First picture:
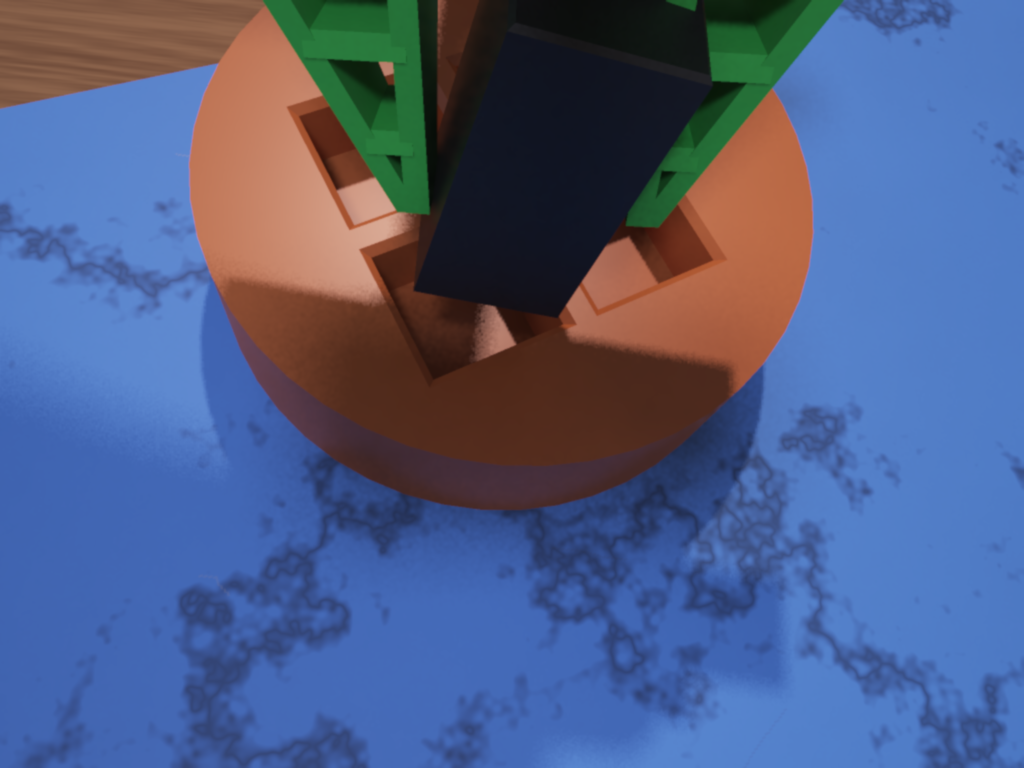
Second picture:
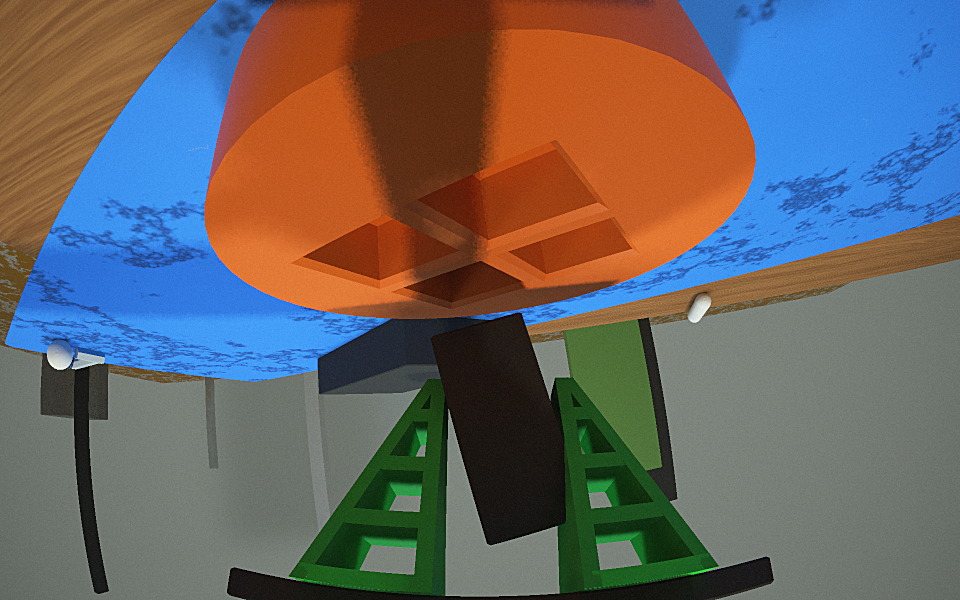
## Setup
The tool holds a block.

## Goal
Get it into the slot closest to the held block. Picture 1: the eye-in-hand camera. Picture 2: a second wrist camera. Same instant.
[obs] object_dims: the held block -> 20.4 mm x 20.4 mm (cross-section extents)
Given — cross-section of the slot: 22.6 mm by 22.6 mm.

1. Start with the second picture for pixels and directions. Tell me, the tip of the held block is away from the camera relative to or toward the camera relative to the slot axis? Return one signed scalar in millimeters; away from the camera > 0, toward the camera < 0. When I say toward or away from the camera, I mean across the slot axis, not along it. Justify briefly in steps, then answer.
The second picture: tip at (477, 336), slot at (463, 288)
The first picture: tip at (489, 246), slot at (468, 287)
Let g be the gap along the axis, d the offset away from the second picture's camera, and s the offset to the right in the second picture
s ≈ 1.9 mm
In the second picture it looks 11.8 mm out along the axis: 0.95 g + 0.31 d = 11.8
In the first picture it looks 6.2 mm out along the axis: 0.47 g - 0.88 d + 0.08 s = 6.2
Solving: g = 12.5 mm, d = -0.2 mm
Answer: -0.2

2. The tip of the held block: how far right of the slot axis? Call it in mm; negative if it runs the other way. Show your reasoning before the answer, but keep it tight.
Tip at (477, 336), slot at (463, 288)
Gap along the axis ≈ 12.4 mm
Pushed straight in, it lands at (471, 287)
Its miss has a component of 7.7 px right
Scale that way ≈ 4.08 px/mm
Offset = 7.7 / 4.08 = 1.9 mm
Answer: 1.9

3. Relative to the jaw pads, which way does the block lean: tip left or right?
left

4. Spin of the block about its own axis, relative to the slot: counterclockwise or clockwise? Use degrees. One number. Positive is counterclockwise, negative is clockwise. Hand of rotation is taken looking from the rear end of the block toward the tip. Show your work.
Across its tip, its midline runs from (438, 347) to (516, 326)
Matched to the slot, that would run from (446, 351) to (511, 321)
So it's rolled about 31° clockwise
Answer: -31

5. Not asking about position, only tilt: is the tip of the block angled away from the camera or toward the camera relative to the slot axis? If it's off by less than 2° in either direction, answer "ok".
away

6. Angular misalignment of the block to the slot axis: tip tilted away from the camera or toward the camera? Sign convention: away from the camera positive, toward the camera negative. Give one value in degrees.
6
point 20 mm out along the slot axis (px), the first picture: (481, 217)
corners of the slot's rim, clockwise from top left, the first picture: (370, 253), (499, 205), (565, 320), (434, 376)
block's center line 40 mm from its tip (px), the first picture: (591, 26)
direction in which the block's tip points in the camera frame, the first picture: [-0.29, 0.43, 0.86]
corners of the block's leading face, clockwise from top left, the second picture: (432, 335), (518, 312), (514, 337), (443, 357)
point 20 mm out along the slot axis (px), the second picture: (473, 369)
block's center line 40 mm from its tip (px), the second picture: (526, 501)
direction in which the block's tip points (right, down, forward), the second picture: [-0.27, -0.89, 0.36]
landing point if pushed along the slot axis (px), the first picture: (480, 287)

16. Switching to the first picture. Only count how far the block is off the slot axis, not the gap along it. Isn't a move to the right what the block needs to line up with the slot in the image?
No

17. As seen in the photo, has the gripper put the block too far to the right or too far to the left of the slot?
It has put it too far to the right.

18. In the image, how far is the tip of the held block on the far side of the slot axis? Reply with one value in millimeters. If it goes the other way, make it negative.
0.4
